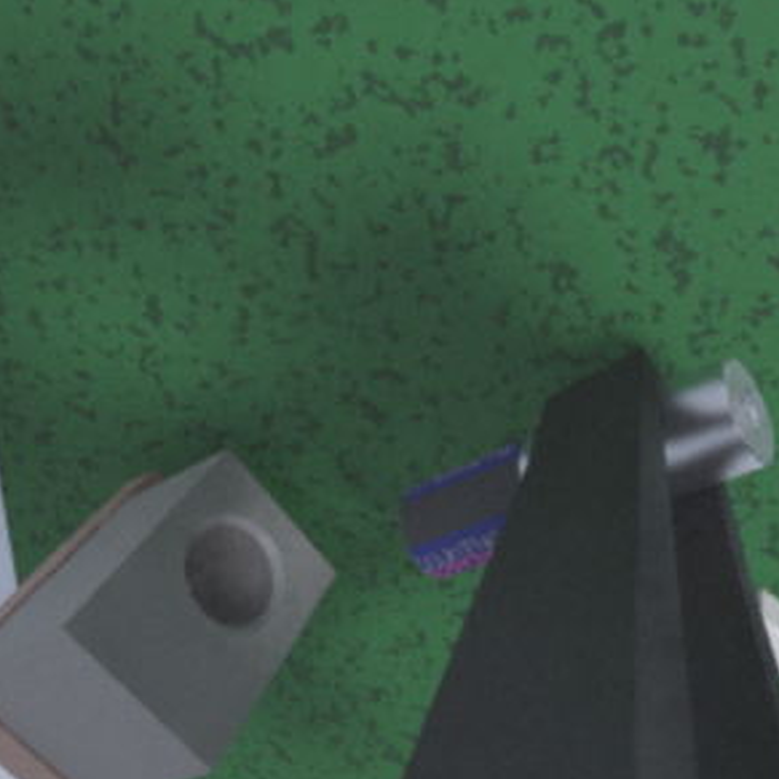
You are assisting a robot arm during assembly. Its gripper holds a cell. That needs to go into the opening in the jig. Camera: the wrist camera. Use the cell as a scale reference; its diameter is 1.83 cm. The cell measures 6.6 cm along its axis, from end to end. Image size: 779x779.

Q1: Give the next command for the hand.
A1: Move the cell 0.71 cm up in the image and 0.41 cm toward the camera. Then push it straight in.
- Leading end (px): [433, 530]
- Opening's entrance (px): [237, 571]
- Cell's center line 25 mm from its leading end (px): [542, 488]
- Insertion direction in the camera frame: [-0.84, 0.36, 0.41]
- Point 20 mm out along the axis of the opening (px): [307, 541]
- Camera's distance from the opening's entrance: 20.2 cm
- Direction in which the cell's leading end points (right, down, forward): [-0.83, 0.35, 0.42]
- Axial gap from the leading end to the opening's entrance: 4.52 cm
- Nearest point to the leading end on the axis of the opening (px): [406, 500]
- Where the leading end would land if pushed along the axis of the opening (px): [264, 598]
